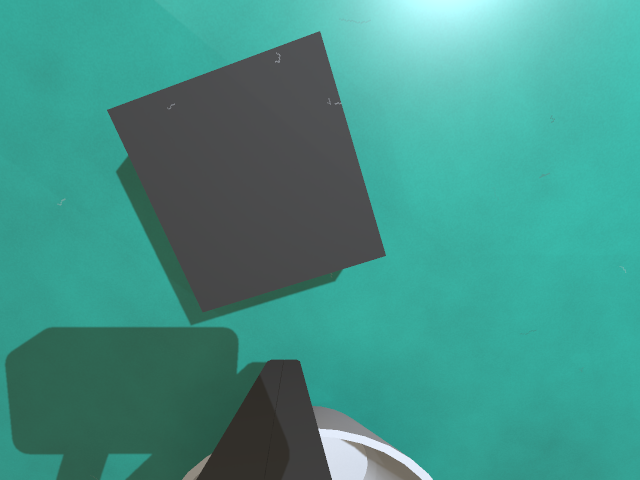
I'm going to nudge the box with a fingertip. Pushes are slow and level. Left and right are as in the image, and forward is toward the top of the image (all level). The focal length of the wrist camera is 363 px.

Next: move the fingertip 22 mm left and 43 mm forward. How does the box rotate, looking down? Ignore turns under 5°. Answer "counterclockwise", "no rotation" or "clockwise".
clockwise
